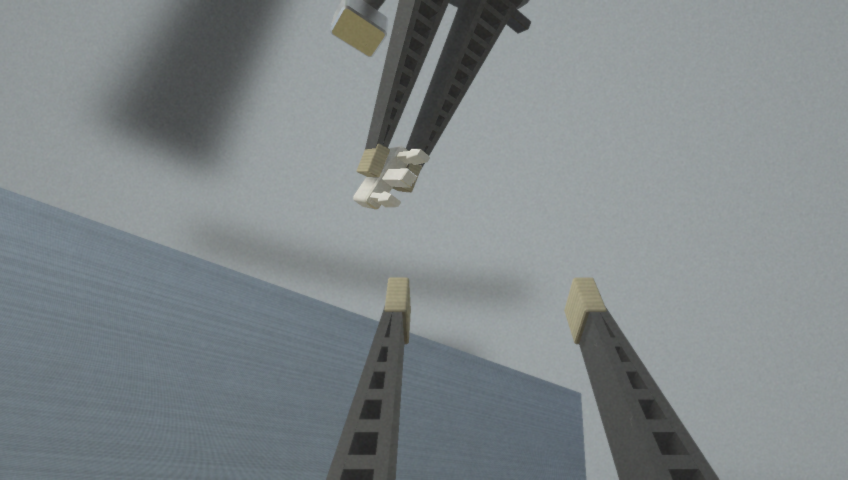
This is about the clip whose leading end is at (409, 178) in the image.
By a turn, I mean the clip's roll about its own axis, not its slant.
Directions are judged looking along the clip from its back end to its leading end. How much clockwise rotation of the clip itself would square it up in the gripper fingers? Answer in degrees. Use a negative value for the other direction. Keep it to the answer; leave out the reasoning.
12
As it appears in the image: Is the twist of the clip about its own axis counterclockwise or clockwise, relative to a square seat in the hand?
clockwise
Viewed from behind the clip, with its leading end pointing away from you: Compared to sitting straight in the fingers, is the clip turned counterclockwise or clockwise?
counterclockwise
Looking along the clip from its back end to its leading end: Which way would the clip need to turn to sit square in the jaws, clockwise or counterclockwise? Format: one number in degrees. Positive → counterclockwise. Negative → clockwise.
-12
